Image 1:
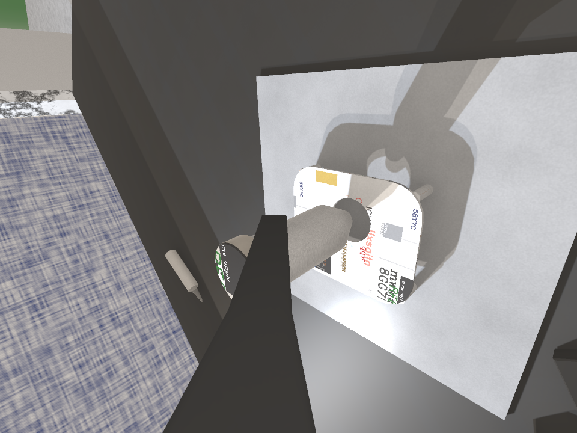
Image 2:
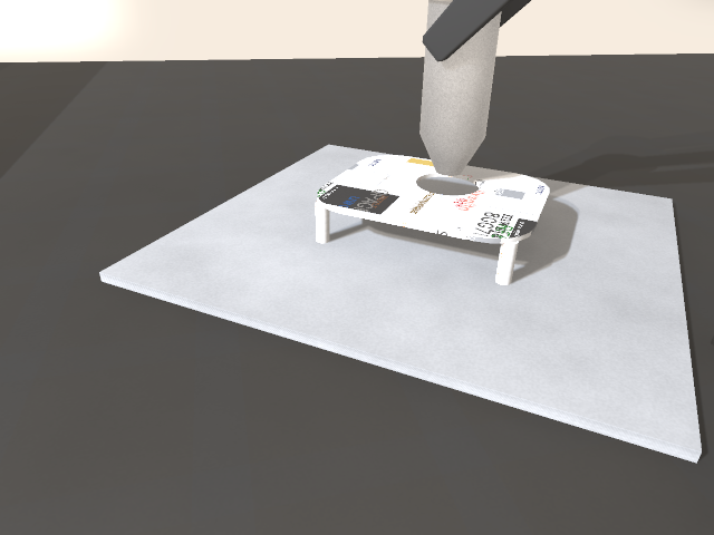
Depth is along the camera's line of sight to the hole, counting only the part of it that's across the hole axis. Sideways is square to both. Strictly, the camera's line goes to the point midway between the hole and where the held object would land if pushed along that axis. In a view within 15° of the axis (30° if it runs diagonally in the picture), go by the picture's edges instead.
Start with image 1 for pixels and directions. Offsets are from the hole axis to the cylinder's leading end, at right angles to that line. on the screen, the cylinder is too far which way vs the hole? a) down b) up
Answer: b
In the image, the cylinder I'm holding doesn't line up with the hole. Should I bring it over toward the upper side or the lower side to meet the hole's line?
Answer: lower
